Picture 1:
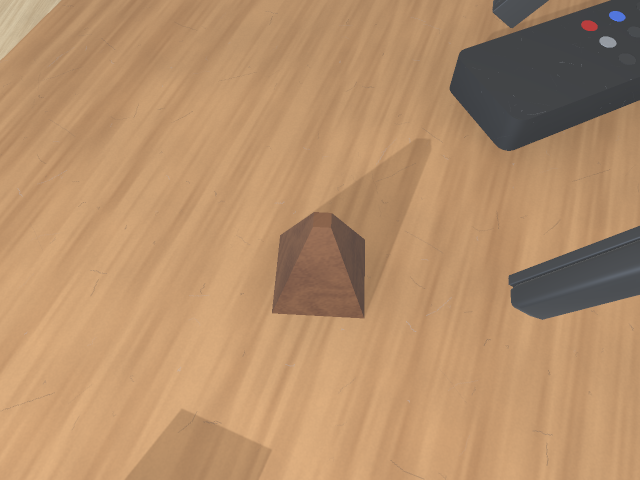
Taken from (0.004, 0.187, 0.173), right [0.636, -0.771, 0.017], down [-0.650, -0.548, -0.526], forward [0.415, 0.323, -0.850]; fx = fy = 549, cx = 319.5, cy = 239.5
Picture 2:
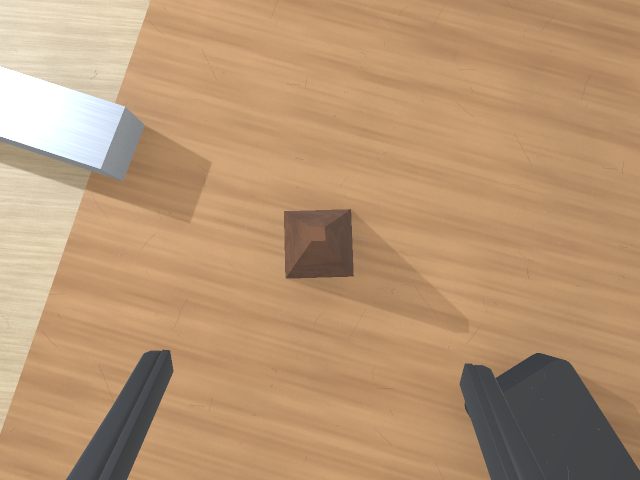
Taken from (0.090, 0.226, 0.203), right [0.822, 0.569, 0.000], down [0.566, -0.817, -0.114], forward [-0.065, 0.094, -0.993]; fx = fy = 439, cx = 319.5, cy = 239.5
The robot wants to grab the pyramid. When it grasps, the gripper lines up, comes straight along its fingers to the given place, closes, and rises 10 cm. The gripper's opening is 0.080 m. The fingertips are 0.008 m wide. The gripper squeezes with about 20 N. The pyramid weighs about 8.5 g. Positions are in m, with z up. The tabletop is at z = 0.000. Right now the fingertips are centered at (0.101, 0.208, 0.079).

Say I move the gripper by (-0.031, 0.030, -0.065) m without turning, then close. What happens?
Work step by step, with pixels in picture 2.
Open fingertips: (205, 236) and (390, 244)
Their height above the table: 0.014 m
Way in: clear.
The fingers overlap it by 0.014 m from their tips.
Width at the pads: 0.021 m
Once gripped, the pads press on it about 20° from head-on.
Weight: about 8.5 g
Center of mass: (318, 241)
The pads can hold that.
Answer: It's held firmly, and lifts cleanly.
